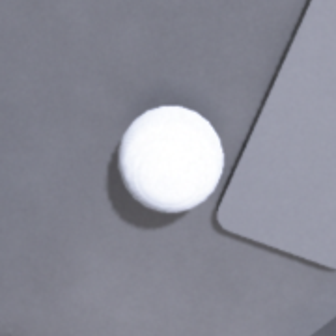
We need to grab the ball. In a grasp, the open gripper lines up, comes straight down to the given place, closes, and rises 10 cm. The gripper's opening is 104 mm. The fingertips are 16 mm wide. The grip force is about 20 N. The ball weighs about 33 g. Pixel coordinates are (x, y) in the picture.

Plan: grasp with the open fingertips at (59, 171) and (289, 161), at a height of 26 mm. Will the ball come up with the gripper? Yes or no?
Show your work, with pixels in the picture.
Way in: clear.
The fingers overlap it by 21 mm from their tips.
Width at the pads: 46 mm
Once gripped, the pads press on it about 10° from head-on.
Weight: about 33 g
Center of mass: (170, 160), 2 mm horizontally from the middle of where it's gripped
The pads can hold that.
Answer: Yes
